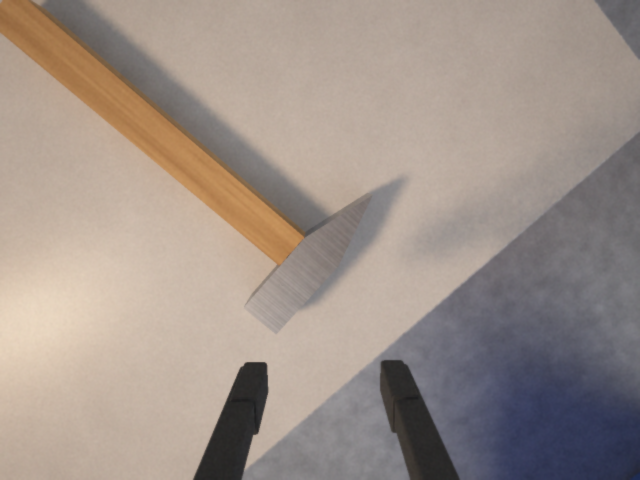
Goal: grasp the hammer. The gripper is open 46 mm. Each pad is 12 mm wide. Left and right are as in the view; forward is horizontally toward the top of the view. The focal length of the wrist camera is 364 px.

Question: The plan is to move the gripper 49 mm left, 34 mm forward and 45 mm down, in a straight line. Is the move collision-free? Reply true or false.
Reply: true

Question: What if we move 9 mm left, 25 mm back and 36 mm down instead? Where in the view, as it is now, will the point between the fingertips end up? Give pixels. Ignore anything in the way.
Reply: (305, 384)

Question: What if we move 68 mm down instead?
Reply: (323, 315)
